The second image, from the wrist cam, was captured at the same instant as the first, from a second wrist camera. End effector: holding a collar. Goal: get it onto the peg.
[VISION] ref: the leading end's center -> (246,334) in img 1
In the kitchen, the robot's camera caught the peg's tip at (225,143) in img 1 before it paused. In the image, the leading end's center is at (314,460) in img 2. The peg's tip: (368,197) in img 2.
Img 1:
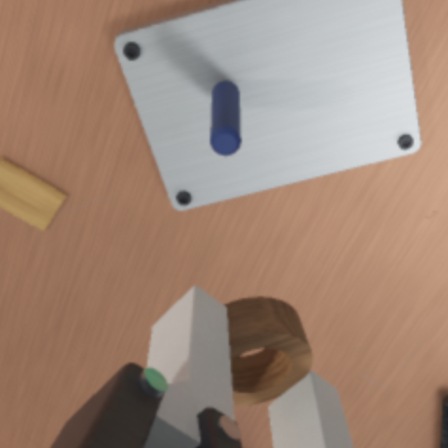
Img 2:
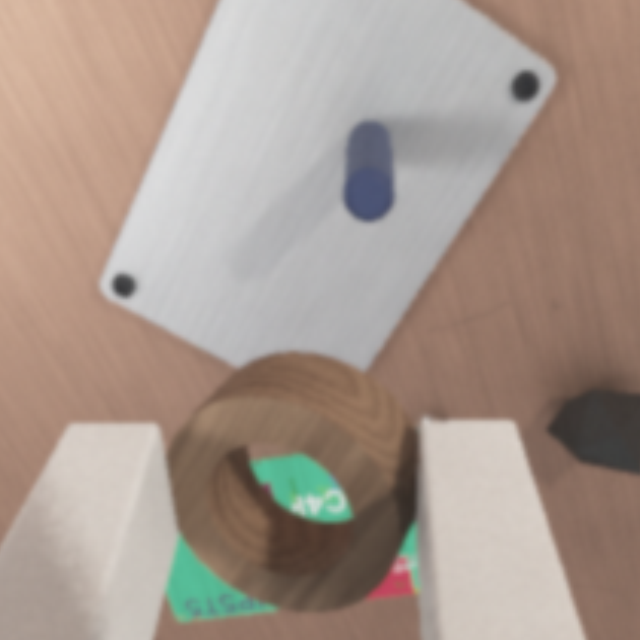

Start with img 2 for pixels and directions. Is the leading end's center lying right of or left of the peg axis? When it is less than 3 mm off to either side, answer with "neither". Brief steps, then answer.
Leading end at (314,460), peg at (368,197)
Gap along the axis ≈ 87.8 mm
Pushed straight on, it lands at (338,203)
Its miss has a component of 29.9 px left
Scale that way ≈ 5.56 px/mm
Offset = 29.9 / 5.56 = 5.4 mm
Answer: left
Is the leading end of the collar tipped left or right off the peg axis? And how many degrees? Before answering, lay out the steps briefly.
Leading end at (314,460)
10 mm back along its center line: (279,511)
If it were straight, that would be at (309,515)
The difference has a component of 30.8 px left
At about 10.39 px/mm, that's 30.8 / 10.39 = 3.0 mm
Its rear end leans asin(3.0 / 10) = 17° that way, so its leading end points right
Answer: 17° right
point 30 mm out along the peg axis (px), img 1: (225,192)
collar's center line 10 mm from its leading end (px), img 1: (256,370)
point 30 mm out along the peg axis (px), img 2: (368,256)
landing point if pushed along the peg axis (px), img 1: (240,153)
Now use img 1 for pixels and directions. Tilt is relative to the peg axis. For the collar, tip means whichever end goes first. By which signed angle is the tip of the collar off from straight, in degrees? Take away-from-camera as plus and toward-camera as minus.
-13°
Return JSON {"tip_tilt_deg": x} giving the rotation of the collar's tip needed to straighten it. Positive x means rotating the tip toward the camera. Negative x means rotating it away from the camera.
{"tip_tilt_deg": -13}
